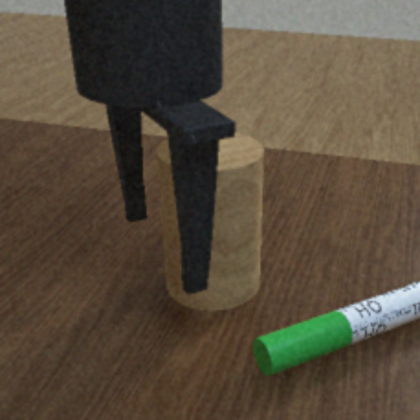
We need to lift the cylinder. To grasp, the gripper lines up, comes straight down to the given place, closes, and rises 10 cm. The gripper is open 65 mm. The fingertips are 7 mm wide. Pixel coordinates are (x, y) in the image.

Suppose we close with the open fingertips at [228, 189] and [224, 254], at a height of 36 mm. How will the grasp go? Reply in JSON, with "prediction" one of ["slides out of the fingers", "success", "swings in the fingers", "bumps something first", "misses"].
{"prediction": "success"}
